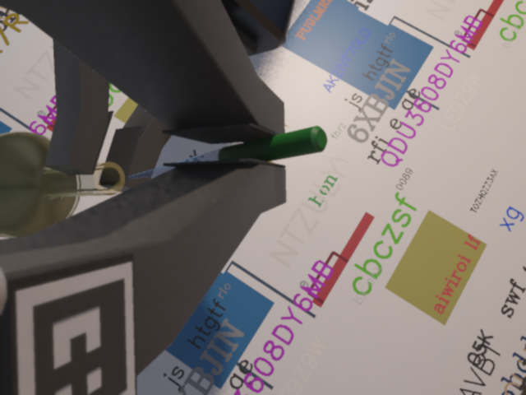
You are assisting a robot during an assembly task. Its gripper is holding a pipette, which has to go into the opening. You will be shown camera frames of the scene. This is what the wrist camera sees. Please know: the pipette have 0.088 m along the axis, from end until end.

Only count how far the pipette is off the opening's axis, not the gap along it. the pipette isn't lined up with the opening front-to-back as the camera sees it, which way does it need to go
forward, toward the camera
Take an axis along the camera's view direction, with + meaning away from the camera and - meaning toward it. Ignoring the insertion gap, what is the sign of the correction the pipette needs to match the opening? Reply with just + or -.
-
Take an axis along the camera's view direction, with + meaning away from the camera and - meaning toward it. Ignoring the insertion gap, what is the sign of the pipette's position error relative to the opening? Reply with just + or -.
+
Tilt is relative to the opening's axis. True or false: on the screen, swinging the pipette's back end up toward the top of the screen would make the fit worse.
True
